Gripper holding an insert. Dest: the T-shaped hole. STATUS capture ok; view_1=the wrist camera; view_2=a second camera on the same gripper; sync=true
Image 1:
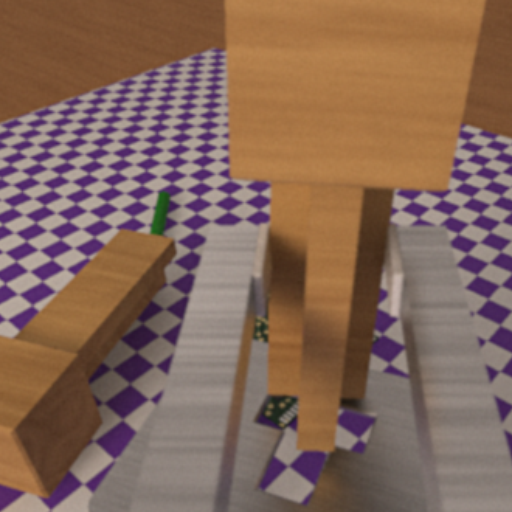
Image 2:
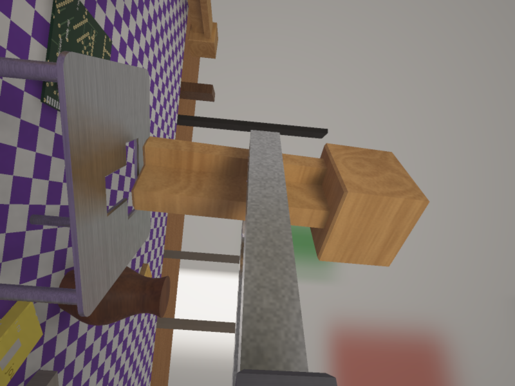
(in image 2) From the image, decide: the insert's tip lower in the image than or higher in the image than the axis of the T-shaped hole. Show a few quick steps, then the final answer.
Leading end at [140, 179], T-shaped hole at [124, 184]
Gap along the axis ≈ 3.1 mm
Pushed straight in, it lands at [132, 179]
Its miss has a component of 5.8 px up in the image
Scale that way ≈ 2.44 px/mm
Offset = 5.8 / 2.44 = 2.4 mm
So: Higher

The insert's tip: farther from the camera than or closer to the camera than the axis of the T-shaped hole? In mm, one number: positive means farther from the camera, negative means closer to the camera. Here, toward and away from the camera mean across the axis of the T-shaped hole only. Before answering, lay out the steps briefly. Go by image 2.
Image 2: leading end at [140, 179], T-shaped hole at [124, 184]
Image 1: leading end at [315, 412], T-shaped hole at [303, 444]
Let g be the gap along the axis, d the offset away from image 2's camera, and s the offset downward in image 2
s ≈ -2.4 mm
In image 2 it looks 5.9 mm out along the axis: 0.93 g + 0.36 d = 5.9
In image 1 it looks 3.7 mm across the axis (right is positive): 0.65 d + 0.76 s = 3.7
Solving: g = 3.1 mm, d = 8.5 mm
So: 8.5

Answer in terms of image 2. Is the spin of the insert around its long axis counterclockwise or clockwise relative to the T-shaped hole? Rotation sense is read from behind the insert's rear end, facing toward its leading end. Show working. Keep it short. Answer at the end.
Across its leading end, its midline runs from [138, 154] to [141, 202]
Matched to the T-shaped hole, that would run from [141, 150] to [139, 207]
So it's rolled about 19° counterclockwise
So: Counterclockwise

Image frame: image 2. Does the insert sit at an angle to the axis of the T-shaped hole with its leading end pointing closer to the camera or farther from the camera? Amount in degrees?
Closer, 5°
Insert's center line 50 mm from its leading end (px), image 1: [327, 263]
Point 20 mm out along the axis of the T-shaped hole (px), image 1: [301, 396]
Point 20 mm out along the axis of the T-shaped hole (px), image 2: [175, 188]
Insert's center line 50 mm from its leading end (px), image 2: [256, 192]
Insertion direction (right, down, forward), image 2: [-1.00, -0.09, -0.04]
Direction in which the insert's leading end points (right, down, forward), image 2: [-0.99, -0.11, -0.13]
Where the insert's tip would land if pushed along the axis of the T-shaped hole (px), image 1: [315, 419]
